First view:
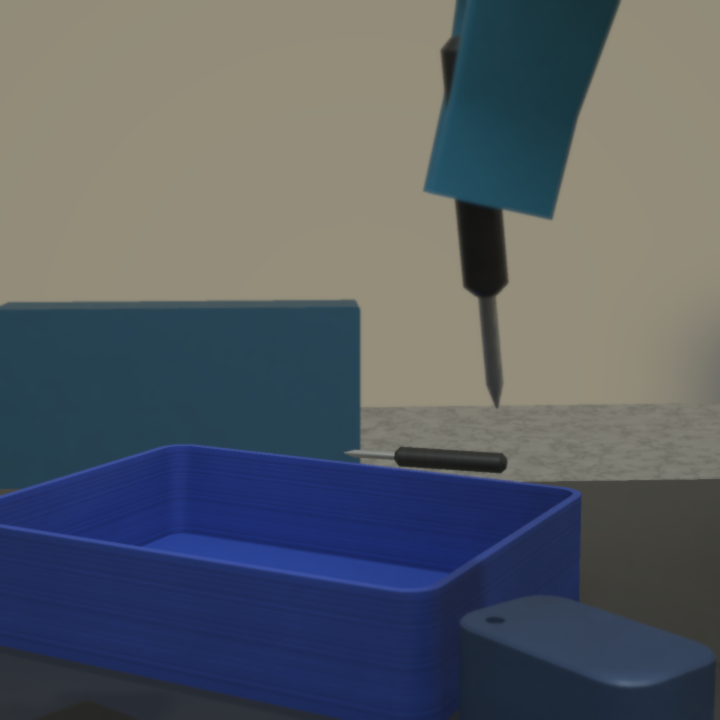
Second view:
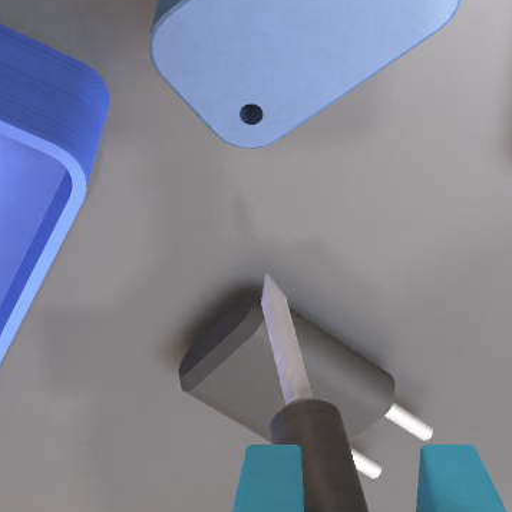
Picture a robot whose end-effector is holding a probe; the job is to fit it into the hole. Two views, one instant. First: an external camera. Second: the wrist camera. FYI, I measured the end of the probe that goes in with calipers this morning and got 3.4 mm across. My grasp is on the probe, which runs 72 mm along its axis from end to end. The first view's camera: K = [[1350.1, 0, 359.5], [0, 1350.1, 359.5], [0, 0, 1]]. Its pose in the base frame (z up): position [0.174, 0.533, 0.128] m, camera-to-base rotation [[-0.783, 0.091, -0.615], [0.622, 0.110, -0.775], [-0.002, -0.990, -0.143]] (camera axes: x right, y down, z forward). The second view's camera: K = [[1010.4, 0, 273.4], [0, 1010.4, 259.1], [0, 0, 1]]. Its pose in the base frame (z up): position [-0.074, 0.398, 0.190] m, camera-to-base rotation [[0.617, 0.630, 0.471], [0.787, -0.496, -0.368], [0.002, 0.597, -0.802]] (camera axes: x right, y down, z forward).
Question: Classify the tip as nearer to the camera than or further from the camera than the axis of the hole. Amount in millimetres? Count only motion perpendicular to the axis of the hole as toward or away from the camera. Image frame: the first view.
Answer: 3 mm nearer
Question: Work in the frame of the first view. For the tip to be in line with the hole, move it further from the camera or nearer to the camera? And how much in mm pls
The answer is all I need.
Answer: 3 mm further
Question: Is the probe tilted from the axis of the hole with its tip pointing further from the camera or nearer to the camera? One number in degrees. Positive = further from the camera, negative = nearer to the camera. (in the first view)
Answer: 11
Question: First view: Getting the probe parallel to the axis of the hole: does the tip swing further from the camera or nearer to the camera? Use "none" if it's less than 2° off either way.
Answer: nearer
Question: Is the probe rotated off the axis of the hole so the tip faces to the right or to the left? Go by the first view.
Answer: right
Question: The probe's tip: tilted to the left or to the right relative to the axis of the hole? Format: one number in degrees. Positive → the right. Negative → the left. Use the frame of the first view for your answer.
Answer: 5
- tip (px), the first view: (496, 407)
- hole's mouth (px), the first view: (495, 620)
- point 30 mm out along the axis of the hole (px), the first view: (497, 475)
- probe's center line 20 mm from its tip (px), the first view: (488, 310)
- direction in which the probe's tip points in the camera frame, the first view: [0.12, 0.94, 0.32]
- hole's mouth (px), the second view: (251, 114)
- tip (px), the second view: (267, 275)
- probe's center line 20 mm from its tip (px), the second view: (296, 388)
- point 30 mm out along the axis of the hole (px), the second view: (248, 213)
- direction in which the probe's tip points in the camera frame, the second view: [-0.18, -0.68, 0.71]
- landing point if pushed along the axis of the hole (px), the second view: (268, 116)
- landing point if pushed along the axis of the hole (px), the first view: (494, 625)
